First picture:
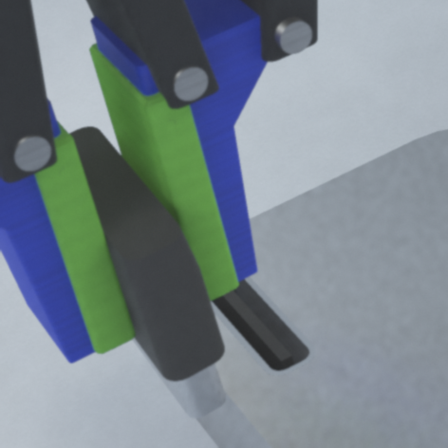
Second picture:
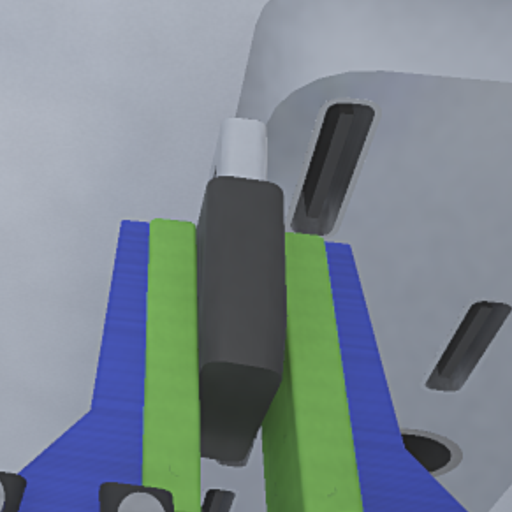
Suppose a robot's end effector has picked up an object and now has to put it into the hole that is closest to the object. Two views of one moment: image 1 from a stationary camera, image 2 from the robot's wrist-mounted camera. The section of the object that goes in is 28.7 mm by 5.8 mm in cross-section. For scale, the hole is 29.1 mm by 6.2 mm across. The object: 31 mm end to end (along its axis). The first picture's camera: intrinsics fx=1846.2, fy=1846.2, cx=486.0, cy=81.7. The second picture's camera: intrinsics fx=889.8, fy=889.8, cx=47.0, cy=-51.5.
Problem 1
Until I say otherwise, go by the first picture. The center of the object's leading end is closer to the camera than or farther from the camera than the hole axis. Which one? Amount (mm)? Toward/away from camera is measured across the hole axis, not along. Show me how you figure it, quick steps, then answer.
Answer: The first picture: leading end at [166, 352], hole at [249, 314]
The second picture: leading end at [230, 178], hole at [329, 173]
Let g be the gap along the axis, d the offset away from the first picture's camera, and s the offset to the right in the first picture
s ≈ -12.7 mm
In the first picture it looks -2.0 mm out along the axis: 0.79 g + 0.62 d + 0.02 s = -2.0
In the second picture it looks -0.5 mm out along the axis: 0.79 g - 0.51 d + 0.33 s = -0.5
Solving: g = 1.6 mm, d = -4.8 mm
Answer: closer, 4.8 mm

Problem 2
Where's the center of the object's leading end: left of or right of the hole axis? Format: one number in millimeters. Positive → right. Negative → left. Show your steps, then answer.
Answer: Leading end at [166, 352], hole at [249, 314]
Gap along the axis ≈ 1.5 mm
Pushed straight in, it lands at [169, 360]
Its miss has a component of 90.0 px left
Scale that way ≈ 7.06 px/mm
Offset = 90.0 / 7.06 = 12.7 mm
Answer: -12.7

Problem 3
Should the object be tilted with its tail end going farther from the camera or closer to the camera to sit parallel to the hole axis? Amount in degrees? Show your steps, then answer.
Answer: If it were straight, the object would be seen about 51° from end-on
It's seen about 46° from end-on
Its tail end leans 51 - 46 = 5° closer to the camera, so its leading end points farther from the camera
Answer: farther, 5°

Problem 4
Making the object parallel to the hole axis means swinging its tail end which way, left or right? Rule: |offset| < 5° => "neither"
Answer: neither

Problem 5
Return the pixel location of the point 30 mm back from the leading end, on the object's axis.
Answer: [113, 198]

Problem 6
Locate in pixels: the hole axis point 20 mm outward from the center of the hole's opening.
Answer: [219, 205]

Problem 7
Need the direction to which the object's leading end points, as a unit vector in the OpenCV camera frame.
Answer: [0.13, 0.77, 0.63]

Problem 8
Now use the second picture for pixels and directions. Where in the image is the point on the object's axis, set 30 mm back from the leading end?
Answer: [225, 403]

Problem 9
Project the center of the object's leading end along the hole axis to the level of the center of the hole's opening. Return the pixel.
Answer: [229, 169]
